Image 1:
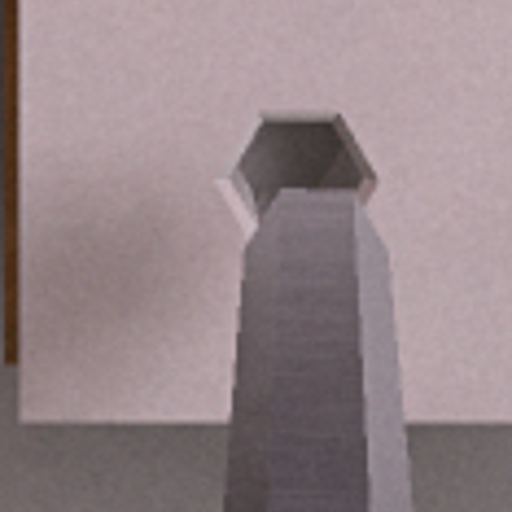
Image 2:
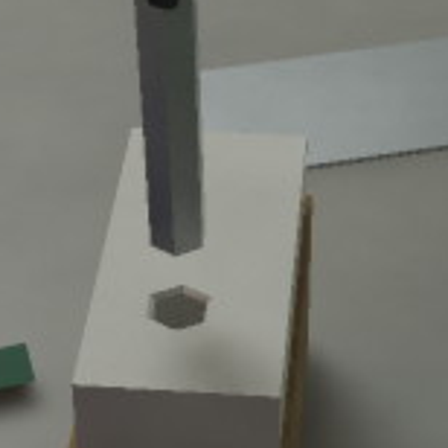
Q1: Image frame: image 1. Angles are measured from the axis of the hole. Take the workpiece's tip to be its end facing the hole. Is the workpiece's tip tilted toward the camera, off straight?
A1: No.
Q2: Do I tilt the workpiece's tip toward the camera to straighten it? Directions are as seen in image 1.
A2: Yes.
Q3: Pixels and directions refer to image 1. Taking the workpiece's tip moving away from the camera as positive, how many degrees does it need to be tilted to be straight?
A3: -2°
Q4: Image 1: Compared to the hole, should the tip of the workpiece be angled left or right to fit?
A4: Left.
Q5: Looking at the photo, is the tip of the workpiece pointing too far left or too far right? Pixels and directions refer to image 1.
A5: It's pointing too far right.
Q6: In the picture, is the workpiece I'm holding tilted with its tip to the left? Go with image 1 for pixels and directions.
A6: No
